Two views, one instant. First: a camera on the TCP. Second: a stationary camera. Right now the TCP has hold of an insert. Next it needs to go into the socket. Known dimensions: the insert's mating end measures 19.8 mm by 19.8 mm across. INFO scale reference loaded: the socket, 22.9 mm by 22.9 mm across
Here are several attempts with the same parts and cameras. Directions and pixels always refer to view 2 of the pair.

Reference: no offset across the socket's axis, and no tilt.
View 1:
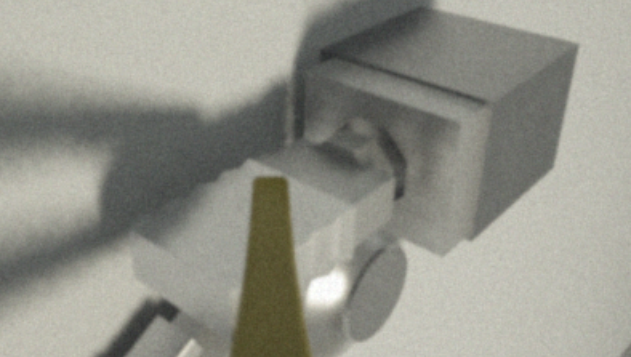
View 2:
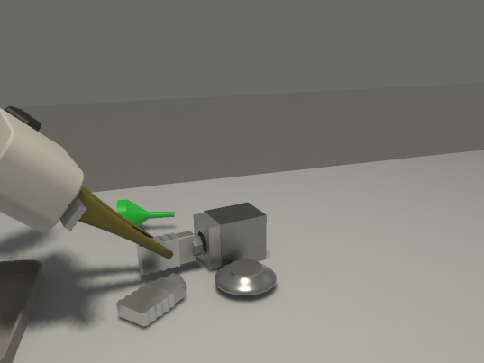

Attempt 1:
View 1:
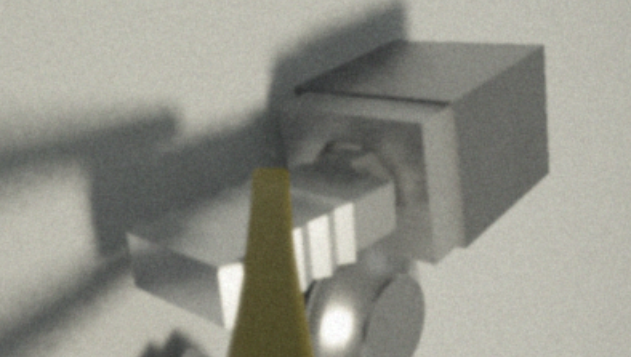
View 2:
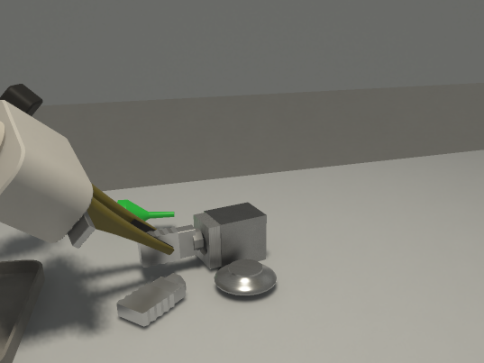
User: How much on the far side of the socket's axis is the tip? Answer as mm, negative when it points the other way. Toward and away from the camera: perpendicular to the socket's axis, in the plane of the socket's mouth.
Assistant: -2
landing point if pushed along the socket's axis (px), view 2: [201, 238]
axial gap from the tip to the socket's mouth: 1 mm

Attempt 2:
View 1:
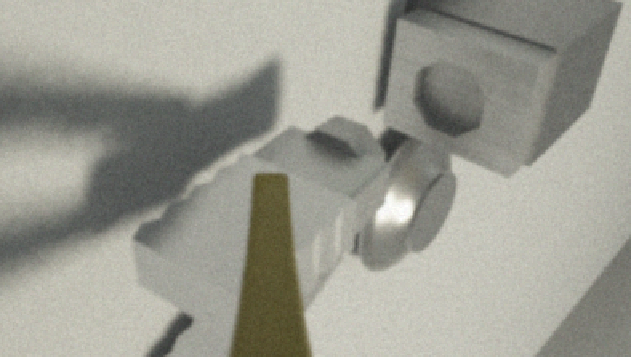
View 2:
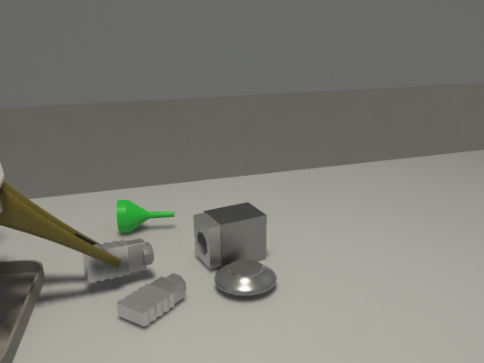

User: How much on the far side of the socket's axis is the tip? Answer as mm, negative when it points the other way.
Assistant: 4
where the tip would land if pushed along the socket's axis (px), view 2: [200, 241]
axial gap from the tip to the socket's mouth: 51 mm

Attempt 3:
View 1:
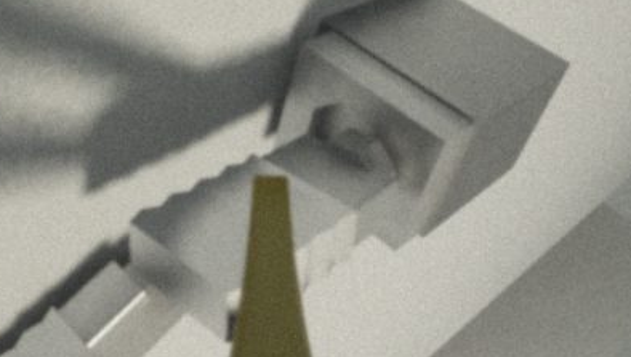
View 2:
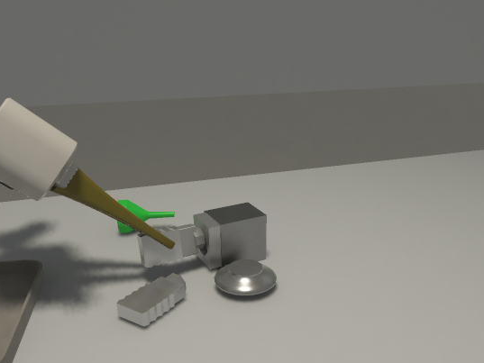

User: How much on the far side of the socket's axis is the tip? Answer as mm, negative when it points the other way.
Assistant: -4
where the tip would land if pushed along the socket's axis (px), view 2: [201, 236]
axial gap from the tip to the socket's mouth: 1 mm
